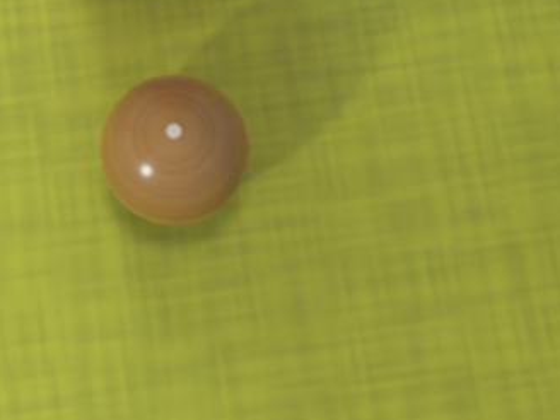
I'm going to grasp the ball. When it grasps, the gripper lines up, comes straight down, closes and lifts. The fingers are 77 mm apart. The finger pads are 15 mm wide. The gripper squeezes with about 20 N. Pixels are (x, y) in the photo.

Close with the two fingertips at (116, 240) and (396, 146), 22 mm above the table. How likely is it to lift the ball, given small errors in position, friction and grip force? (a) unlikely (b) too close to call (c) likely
a
